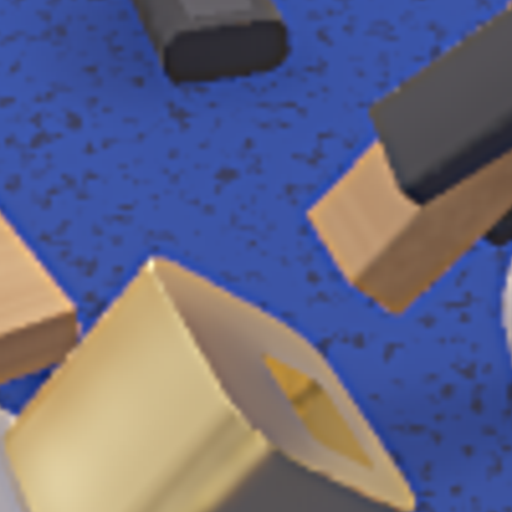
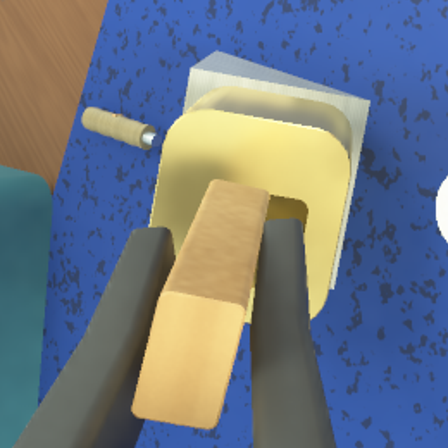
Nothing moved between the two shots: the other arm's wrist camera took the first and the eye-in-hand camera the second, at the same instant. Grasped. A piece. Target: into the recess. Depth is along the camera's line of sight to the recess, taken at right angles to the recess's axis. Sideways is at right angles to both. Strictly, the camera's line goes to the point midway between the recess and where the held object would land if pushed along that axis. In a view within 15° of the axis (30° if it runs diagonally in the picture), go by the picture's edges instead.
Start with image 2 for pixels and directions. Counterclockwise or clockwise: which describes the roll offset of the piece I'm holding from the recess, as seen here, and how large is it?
Clockwise, 4°.
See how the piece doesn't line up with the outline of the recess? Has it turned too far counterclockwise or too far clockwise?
clockwise
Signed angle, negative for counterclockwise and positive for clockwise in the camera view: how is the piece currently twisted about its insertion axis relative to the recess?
4°
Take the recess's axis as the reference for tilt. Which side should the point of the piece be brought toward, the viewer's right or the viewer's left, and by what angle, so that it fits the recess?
The viewer's right, 2°
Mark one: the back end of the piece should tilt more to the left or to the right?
left
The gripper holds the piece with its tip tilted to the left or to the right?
The tip is tilted to the left.
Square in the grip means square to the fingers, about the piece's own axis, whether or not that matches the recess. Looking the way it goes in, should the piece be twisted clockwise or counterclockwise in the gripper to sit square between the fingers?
It should be twisted counterclockwise in the gripper.
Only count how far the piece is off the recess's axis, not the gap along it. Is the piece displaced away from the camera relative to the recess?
No
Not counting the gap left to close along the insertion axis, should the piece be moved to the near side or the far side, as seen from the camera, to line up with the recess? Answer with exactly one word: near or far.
far
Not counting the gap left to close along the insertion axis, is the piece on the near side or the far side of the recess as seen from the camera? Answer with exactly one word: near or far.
near
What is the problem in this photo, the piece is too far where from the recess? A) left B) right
A
